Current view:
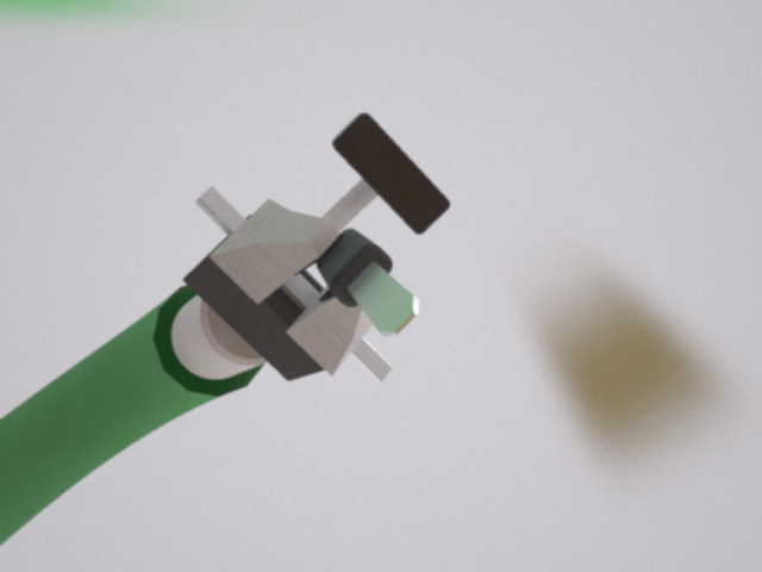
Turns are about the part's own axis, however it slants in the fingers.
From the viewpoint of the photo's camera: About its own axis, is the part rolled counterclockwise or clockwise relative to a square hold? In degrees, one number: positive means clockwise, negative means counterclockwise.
-2
